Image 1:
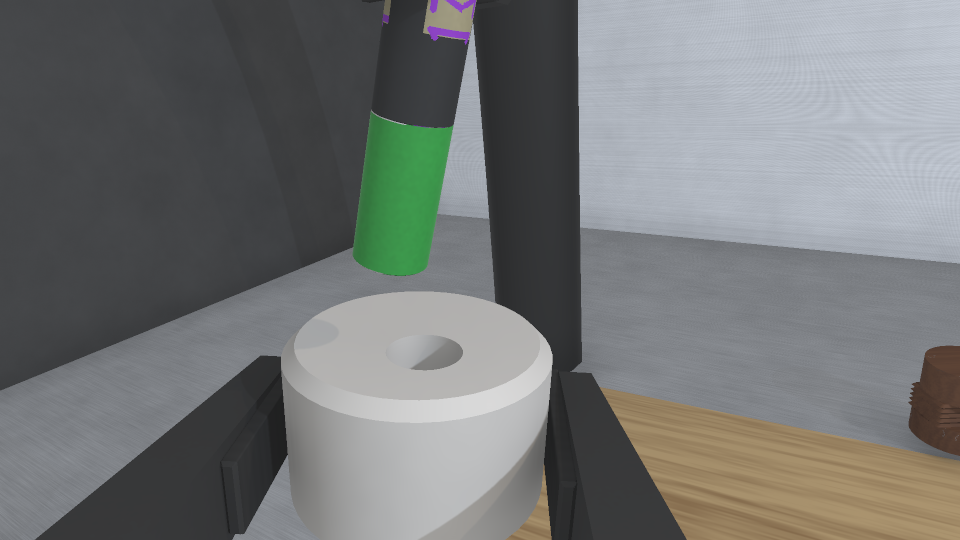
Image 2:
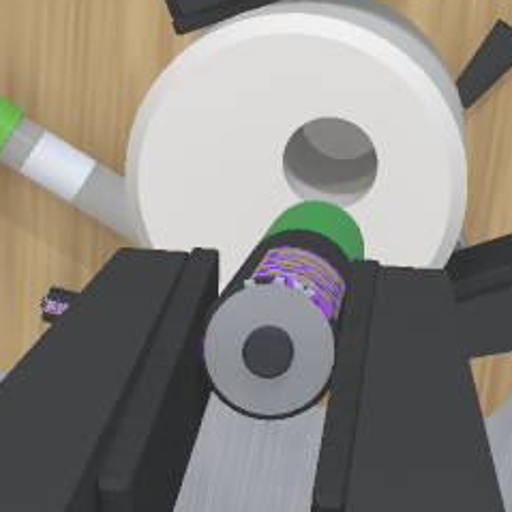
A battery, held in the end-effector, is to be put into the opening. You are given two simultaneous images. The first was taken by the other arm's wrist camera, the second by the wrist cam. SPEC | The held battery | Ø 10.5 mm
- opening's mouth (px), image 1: [424, 351]
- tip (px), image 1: [390, 260]
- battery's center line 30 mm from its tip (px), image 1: [425, 35]
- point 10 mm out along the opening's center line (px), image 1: [425, 285]
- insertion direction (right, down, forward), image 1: [-0.03, 0.94, 0.33]
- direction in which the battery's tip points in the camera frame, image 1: [-0.20, 0.89, 0.41]
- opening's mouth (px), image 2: [330, 163]
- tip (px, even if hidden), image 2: [315, 249]
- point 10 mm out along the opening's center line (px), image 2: [322, 190]
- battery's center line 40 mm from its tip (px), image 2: [275, 336]
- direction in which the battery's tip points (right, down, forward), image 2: [0.03, -0.02, 1.00]
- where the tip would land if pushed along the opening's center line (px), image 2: [325, 211]
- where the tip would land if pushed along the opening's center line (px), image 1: [391, 341]
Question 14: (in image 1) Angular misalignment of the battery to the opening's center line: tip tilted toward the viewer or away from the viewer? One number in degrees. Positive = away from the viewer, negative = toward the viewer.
6.1
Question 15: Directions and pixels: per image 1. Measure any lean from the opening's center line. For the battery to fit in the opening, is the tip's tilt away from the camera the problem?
Yes
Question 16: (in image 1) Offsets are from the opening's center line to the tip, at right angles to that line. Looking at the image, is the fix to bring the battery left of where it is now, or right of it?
The fix is to bring it right.
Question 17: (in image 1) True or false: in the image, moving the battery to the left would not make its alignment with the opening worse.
False
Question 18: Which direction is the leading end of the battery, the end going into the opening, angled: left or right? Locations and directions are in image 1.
left
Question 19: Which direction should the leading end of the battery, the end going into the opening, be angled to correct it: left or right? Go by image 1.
right
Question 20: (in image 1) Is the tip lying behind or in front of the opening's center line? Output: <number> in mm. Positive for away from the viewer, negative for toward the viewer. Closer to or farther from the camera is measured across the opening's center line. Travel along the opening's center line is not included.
3
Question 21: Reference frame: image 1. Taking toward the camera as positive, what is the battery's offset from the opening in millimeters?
-3 mm
